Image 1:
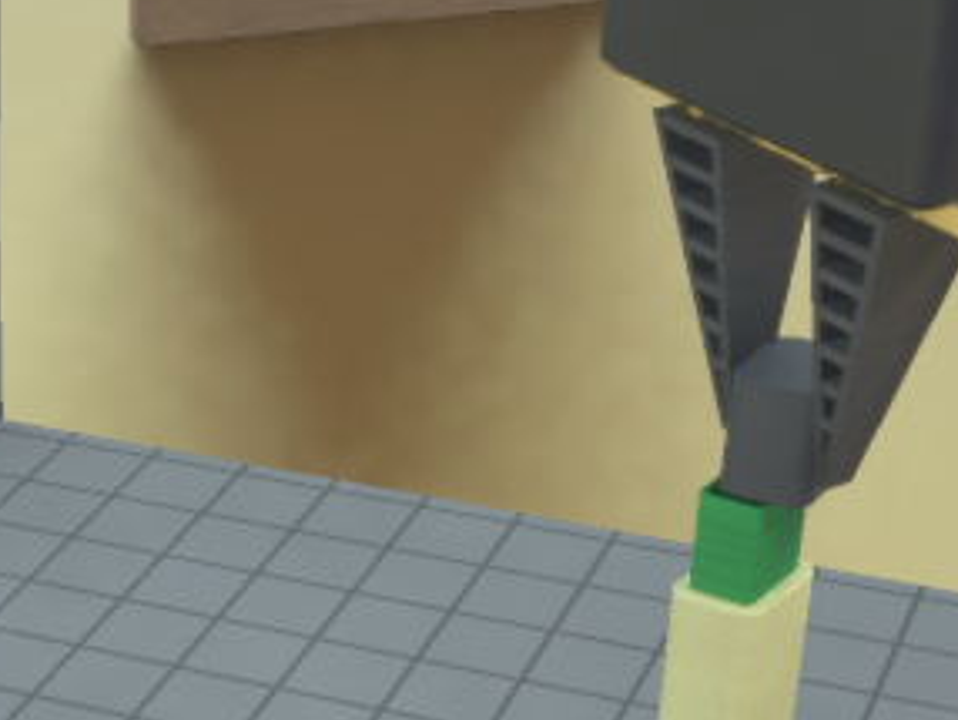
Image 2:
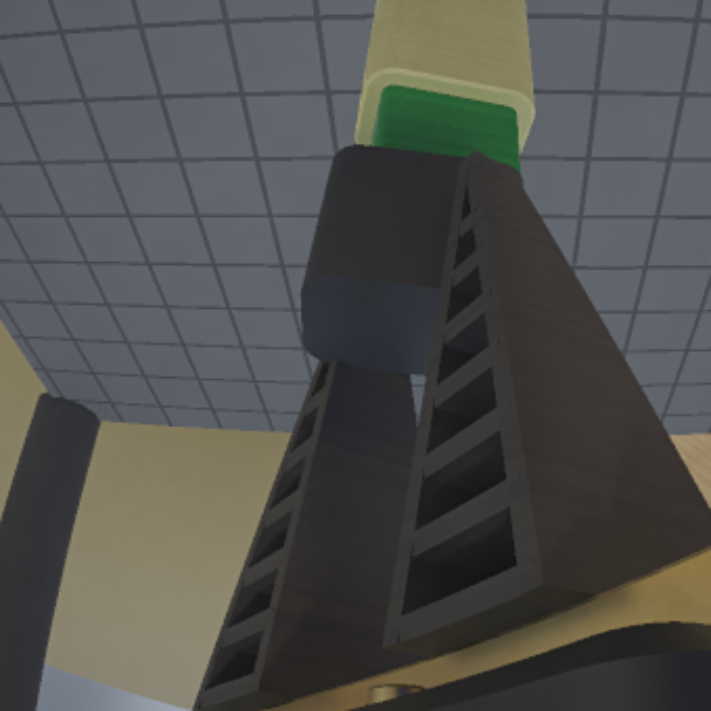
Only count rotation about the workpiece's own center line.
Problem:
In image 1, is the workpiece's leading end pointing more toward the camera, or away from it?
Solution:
away
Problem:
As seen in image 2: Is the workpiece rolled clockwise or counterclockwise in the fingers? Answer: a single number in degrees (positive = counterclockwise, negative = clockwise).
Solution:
29
